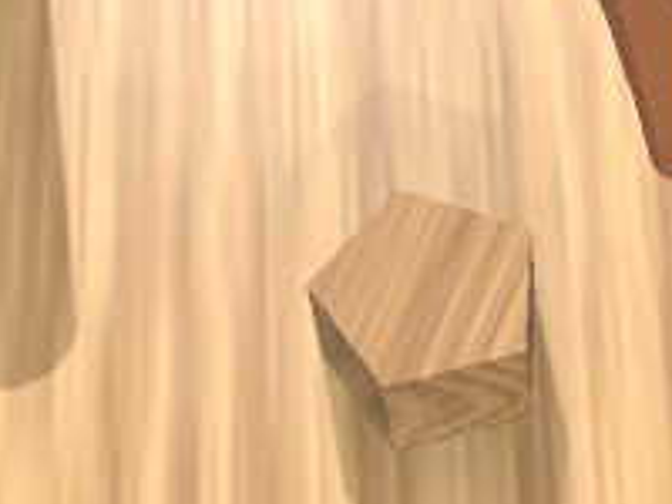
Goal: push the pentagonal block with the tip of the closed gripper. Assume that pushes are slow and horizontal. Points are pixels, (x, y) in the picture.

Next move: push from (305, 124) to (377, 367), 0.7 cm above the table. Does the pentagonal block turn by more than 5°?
Yes
